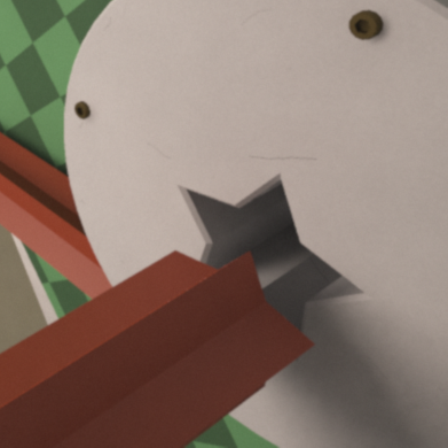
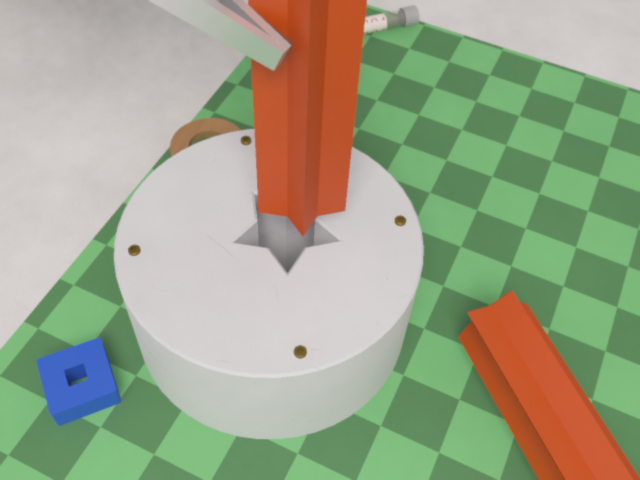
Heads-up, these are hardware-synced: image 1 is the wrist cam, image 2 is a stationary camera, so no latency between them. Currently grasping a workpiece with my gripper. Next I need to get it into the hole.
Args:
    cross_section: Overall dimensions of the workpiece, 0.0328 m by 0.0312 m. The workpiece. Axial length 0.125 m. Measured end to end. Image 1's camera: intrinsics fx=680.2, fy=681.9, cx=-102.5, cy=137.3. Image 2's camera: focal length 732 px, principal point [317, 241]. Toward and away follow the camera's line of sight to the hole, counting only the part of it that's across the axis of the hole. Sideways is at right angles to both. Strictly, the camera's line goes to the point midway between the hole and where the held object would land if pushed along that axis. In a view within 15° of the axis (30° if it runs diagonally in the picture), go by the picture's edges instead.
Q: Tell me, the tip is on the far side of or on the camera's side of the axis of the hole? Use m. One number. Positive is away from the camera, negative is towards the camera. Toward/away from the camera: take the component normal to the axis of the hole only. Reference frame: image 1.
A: 0.0050
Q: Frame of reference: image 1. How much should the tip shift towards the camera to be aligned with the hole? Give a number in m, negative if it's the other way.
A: 0.0050
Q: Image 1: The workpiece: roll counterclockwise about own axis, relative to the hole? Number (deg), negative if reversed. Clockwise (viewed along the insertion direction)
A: 0
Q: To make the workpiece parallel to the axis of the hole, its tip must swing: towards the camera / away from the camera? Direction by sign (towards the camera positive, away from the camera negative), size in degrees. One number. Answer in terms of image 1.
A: 0
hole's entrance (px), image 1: [256, 260]
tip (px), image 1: [236, 309]
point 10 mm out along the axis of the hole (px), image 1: [226, 280]
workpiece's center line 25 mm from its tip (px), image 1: [154, 365]
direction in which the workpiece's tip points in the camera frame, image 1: [0.85, -0.34, 0.39]
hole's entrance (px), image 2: [286, 226]
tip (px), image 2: [301, 201]
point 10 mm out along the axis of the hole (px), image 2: [286, 210]
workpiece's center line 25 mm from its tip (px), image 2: [302, 157]
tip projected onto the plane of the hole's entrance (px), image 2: [301, 215]
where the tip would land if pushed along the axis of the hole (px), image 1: [262, 292]
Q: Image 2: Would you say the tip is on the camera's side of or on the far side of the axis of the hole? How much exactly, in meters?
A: 0.0052 m to the far side
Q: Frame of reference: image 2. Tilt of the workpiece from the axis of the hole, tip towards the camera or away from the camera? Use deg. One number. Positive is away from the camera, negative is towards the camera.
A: 0
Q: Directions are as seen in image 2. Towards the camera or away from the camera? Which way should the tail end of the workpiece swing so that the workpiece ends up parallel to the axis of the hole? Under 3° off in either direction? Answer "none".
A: none
